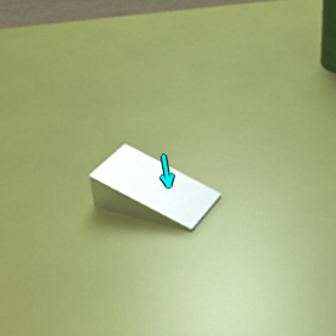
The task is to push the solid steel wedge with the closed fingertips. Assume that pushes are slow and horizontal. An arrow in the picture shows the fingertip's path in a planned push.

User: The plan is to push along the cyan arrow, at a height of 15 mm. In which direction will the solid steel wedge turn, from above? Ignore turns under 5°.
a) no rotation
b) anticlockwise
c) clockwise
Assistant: c
